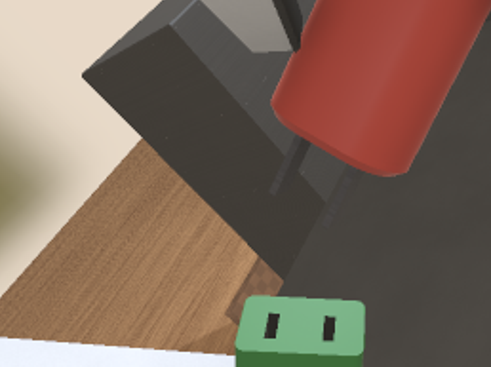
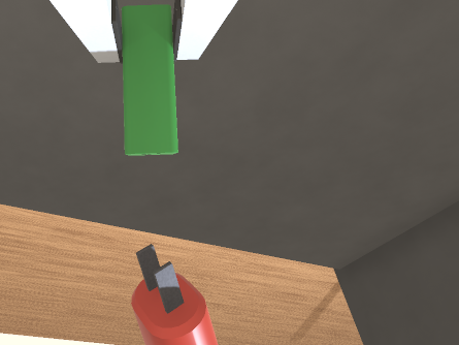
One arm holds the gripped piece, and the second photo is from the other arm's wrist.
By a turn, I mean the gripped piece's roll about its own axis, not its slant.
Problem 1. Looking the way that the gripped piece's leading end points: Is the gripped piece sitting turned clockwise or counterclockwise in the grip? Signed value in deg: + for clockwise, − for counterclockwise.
18.7
